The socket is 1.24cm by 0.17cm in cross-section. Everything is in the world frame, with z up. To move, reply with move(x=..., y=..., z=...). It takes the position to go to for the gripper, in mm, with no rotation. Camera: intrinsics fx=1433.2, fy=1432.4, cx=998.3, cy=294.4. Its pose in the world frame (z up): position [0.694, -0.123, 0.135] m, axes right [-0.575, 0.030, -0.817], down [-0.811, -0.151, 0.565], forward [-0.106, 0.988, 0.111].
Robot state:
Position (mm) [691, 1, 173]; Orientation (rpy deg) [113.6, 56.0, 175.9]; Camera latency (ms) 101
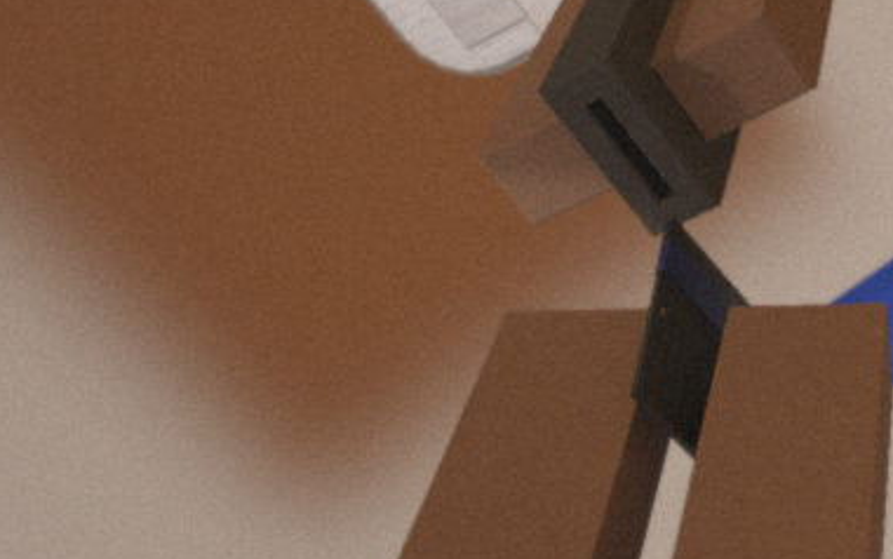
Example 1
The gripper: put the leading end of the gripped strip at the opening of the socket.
move(x=704, y=5, z=174)
